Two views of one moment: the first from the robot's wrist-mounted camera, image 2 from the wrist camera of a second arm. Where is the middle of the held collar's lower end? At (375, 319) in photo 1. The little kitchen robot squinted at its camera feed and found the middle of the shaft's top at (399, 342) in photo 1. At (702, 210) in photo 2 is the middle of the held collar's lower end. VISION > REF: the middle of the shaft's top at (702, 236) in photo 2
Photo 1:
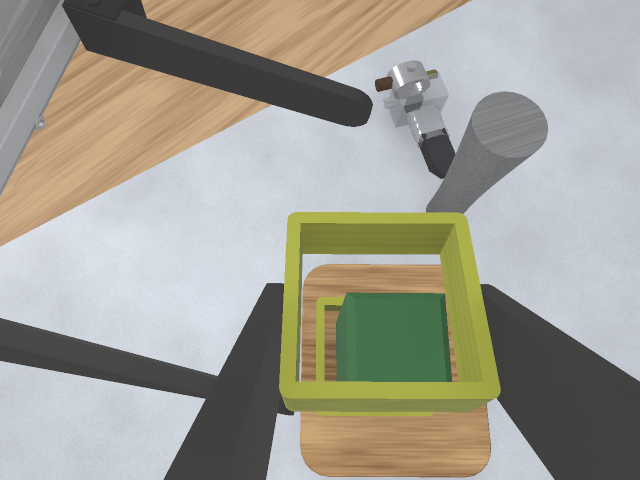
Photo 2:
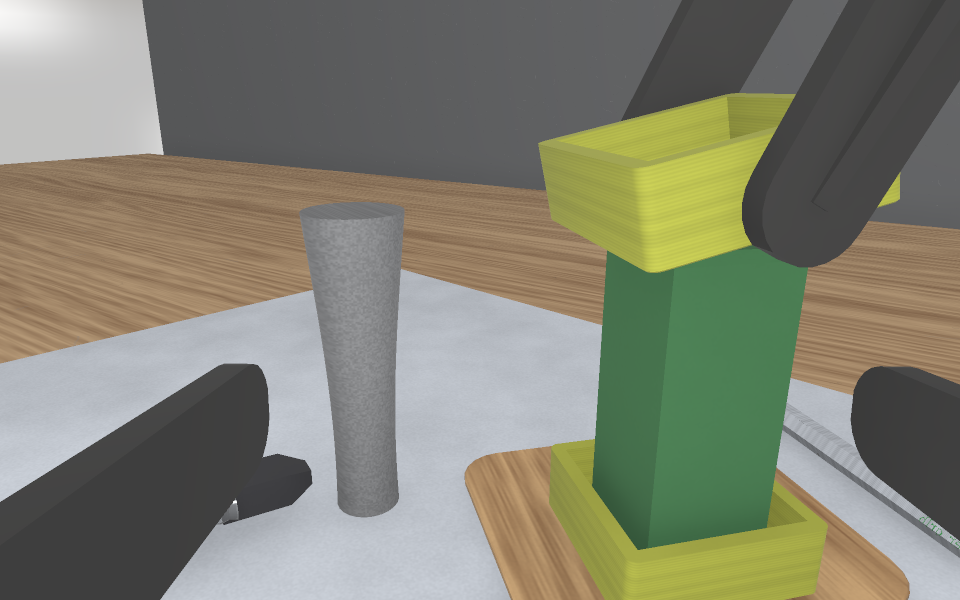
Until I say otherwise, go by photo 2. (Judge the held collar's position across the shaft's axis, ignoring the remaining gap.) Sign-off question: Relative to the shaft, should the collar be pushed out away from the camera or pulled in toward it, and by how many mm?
Out away from the camera, 8.2 mm
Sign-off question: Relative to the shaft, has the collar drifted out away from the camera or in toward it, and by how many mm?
In toward the camera, 8.2 mm
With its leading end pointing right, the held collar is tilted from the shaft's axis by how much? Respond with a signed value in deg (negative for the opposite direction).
10
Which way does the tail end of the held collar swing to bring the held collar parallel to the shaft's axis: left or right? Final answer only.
Right
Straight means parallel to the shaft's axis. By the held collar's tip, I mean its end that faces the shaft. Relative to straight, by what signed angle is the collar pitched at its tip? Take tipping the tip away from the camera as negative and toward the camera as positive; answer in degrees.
-7°
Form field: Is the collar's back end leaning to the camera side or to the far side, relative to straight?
The back end leans 7° to the camera side.
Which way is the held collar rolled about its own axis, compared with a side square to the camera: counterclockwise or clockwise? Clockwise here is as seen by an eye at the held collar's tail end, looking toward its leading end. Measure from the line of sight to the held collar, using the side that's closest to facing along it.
Counterclockwise
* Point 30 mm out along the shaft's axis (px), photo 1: (429, 329)
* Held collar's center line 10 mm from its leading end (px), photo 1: (380, 303)
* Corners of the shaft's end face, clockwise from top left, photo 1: (355, 299), (440, 299), (447, 389), (356, 388)
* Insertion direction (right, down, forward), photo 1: [-0.01, 0.30, 0.95]
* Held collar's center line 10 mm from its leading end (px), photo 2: (697, 152)
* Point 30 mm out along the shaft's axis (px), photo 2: (721, 63)
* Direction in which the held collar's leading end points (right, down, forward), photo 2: [0.21, 0.91, 0.35]
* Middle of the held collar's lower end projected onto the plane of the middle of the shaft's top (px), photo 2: (698, 246)
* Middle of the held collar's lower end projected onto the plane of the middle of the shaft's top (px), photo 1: (372, 322)
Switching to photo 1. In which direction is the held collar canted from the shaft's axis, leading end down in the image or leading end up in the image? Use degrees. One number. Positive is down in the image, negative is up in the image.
13
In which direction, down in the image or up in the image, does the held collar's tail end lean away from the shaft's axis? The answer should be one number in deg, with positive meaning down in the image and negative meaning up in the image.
-13
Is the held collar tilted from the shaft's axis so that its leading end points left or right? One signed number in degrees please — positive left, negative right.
0
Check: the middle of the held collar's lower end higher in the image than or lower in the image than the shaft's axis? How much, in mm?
Higher, 4.9 mm
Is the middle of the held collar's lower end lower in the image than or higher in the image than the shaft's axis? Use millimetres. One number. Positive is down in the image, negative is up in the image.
-4.9
